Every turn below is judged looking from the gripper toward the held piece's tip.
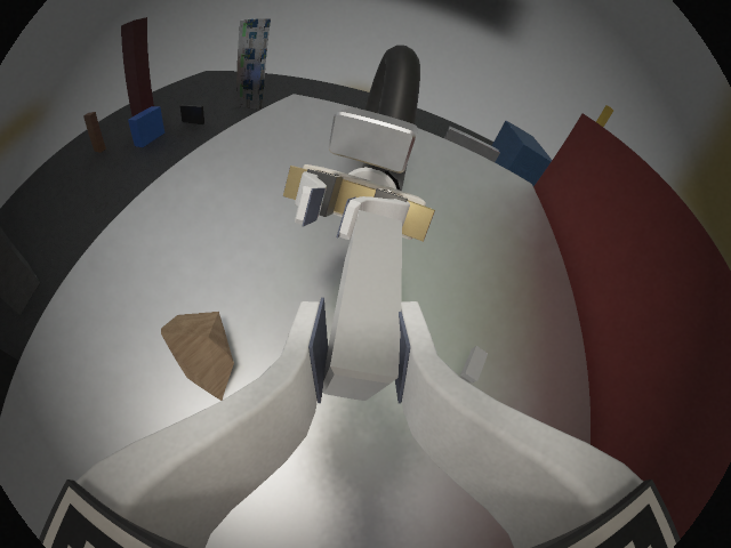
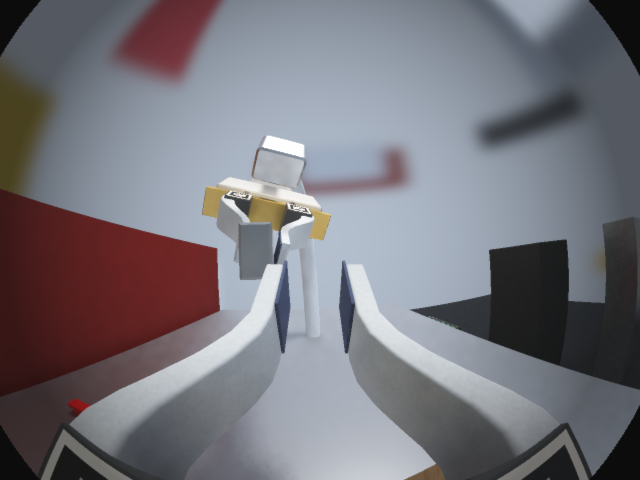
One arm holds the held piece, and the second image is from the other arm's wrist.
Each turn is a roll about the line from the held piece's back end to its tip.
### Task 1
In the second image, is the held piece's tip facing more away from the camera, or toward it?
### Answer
Toward
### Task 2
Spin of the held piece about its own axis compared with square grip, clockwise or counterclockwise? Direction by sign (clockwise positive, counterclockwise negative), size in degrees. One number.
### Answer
13
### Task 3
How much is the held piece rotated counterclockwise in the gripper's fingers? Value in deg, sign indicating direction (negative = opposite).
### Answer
-13
